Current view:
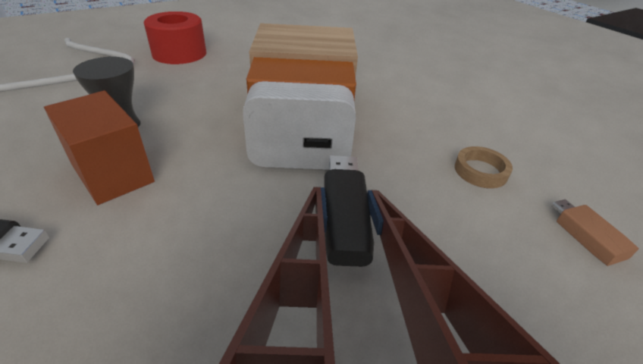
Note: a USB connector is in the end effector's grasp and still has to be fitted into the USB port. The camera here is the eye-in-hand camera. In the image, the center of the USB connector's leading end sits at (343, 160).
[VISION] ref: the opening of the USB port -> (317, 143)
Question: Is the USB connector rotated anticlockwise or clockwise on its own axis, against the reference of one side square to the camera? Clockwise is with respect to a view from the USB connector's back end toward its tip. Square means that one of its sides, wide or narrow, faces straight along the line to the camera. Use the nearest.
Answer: Clockwise

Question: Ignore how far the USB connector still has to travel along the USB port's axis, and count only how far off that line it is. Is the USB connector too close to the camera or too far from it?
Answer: Too far
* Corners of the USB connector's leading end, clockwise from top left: (329, 155), (357, 156), (356, 164), (329, 163)
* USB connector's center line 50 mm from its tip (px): (349, 249)
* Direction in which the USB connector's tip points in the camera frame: [0.00, -0.65, 0.76]
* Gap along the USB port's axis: 8.2 mm
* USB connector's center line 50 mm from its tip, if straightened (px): (349, 249)
